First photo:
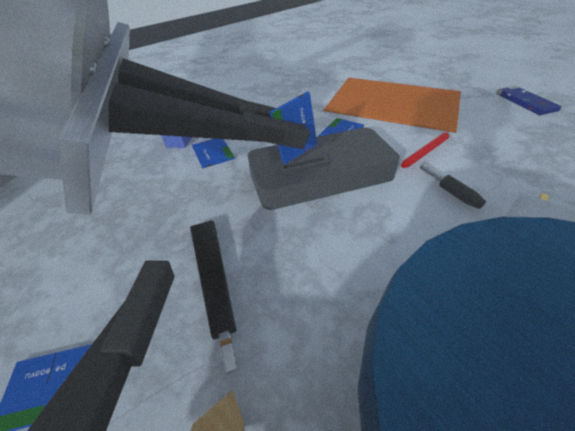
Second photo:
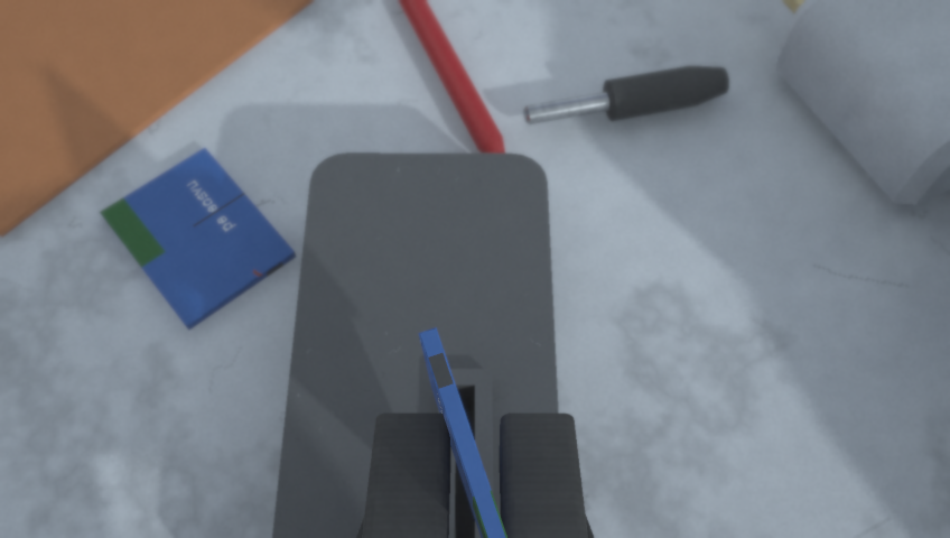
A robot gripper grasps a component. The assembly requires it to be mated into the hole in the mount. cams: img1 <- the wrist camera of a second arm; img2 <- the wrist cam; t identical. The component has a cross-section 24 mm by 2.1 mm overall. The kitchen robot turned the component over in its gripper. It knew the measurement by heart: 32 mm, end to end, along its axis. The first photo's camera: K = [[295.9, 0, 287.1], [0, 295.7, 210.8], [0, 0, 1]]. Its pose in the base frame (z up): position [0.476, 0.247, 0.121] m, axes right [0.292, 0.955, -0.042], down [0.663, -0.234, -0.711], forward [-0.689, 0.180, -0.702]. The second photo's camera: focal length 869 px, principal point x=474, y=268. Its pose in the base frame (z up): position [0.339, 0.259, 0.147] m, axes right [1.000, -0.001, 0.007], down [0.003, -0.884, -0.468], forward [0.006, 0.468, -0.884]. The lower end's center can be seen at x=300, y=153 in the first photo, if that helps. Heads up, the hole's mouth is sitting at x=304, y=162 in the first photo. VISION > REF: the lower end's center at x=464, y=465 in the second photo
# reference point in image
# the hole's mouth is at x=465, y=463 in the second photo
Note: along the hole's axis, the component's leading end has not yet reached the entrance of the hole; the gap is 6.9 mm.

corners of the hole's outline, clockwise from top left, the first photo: x=283, y=165, x=322, y=157, x=324, y=159, x=284, y=168
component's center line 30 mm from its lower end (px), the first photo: x=290, y=105
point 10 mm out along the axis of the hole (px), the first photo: x=304, y=148
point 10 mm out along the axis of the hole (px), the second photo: x=464, y=443
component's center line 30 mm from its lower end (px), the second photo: x=461, y=435
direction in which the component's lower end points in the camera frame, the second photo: [0.00, 0.32, 0.95]
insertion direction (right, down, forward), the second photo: [-0.01, 0.47, 0.88]
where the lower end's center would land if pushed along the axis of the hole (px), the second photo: x=465, y=477
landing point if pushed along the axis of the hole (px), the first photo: x=300, y=163

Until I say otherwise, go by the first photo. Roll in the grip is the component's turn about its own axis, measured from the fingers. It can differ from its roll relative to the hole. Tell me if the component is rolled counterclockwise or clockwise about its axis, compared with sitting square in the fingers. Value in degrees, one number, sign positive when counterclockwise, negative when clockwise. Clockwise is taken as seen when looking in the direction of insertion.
+19

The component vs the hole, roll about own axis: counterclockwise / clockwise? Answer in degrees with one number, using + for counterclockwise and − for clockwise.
+19

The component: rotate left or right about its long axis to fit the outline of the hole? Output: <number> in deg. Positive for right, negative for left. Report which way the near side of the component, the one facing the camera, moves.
-19

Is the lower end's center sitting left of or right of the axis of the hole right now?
left

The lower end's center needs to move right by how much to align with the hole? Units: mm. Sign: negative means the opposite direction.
+2

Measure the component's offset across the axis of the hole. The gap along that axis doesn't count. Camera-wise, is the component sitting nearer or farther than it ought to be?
nearer

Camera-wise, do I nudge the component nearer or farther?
farther

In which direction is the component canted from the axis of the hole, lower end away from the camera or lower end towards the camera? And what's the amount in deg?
away, 3 deg

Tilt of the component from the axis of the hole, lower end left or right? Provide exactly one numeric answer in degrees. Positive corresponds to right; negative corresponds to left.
+9

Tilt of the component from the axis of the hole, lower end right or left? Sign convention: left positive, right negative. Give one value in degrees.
-9

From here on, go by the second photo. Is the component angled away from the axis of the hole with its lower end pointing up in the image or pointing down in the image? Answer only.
up

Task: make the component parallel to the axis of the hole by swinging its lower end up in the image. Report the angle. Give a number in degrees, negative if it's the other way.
-9
